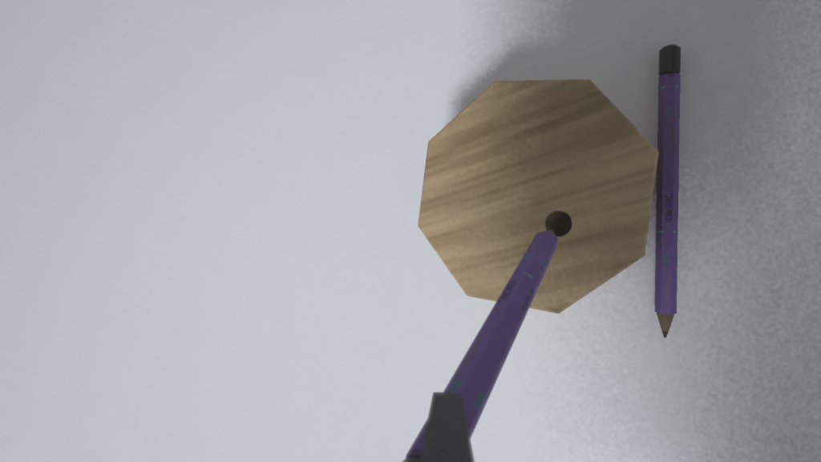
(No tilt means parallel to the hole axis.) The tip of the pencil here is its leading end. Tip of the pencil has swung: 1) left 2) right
2
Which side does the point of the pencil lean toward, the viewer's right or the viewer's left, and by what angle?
The viewer's right, 2°
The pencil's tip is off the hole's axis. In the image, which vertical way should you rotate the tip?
Down
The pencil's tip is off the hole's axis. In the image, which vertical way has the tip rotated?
Up
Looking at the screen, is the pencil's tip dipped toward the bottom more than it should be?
No
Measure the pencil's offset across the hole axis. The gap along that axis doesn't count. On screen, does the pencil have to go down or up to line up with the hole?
Up
